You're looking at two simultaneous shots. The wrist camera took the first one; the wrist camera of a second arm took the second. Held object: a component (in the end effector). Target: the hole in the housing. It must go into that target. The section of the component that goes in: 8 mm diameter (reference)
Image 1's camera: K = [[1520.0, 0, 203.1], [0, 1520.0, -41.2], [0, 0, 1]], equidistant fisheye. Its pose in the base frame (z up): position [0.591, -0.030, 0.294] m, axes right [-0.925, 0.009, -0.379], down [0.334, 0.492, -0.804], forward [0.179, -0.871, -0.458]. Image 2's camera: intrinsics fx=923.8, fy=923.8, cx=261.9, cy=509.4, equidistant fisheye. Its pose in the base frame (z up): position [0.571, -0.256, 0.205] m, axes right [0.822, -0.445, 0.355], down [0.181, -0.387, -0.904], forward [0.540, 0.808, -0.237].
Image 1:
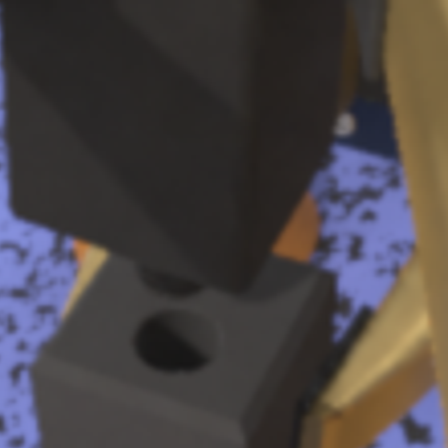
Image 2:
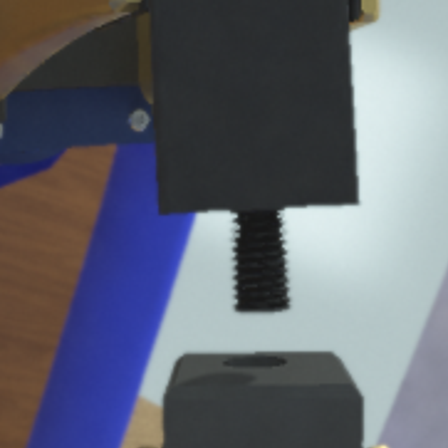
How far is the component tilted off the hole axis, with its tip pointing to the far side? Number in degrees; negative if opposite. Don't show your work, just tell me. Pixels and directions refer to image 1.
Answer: 0

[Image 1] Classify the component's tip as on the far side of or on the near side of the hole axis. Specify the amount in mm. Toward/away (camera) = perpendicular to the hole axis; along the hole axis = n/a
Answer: Far side, 2.5 mm

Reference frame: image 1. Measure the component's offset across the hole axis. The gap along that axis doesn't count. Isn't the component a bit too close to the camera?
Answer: No

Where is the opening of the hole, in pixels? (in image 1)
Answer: (178, 339)

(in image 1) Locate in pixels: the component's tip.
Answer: (174, 272)

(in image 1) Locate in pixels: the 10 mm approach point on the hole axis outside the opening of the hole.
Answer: (175, 273)

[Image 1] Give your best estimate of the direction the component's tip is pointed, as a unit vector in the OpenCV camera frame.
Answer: [-0.02, 0.82, 0.58]

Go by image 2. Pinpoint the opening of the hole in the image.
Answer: (254, 361)

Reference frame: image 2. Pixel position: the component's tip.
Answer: (262, 309)

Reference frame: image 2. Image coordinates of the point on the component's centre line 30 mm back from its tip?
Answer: (251, 86)

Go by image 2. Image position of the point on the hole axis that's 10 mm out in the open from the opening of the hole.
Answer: (253, 289)

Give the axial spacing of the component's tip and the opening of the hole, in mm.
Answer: 7.6 mm

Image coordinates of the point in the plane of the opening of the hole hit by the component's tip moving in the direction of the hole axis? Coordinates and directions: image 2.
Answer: (262, 364)

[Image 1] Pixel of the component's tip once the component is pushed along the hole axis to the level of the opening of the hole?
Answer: (177, 321)

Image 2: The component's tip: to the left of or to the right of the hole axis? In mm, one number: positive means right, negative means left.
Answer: +1.2

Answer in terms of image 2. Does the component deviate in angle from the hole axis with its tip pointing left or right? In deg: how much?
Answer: Right, 2°

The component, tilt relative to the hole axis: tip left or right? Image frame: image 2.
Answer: Right
